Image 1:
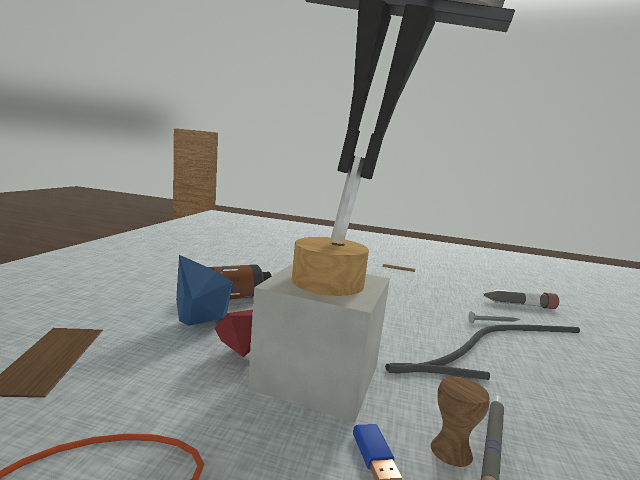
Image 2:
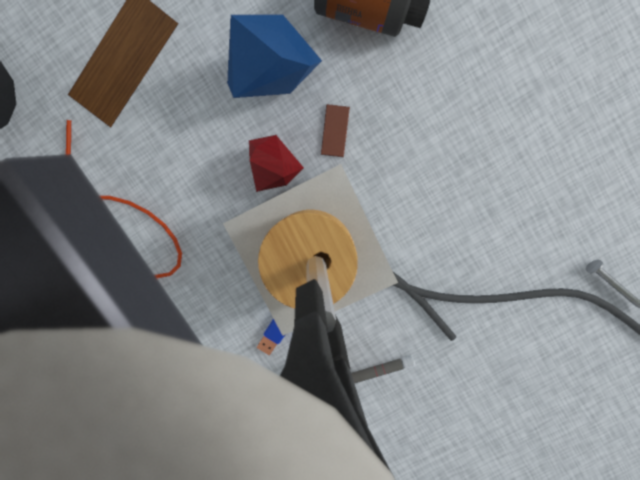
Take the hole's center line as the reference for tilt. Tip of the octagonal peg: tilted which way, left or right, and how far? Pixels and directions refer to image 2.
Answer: 5° to the left
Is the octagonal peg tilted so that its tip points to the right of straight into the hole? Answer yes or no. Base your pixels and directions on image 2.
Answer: no
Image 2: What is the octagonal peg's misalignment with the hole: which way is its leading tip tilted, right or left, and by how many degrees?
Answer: Left, 5 degrees
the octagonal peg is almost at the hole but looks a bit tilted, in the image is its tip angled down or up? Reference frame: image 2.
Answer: its tip is angled up.
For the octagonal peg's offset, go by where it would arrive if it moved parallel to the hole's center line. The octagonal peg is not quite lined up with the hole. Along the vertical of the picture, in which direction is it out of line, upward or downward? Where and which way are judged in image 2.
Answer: Downward
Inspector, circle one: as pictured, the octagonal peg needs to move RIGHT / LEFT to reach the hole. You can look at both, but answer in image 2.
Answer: Right
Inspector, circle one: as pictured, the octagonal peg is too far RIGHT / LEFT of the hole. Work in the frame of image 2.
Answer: Left
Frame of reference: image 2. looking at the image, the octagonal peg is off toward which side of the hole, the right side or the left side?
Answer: the left side
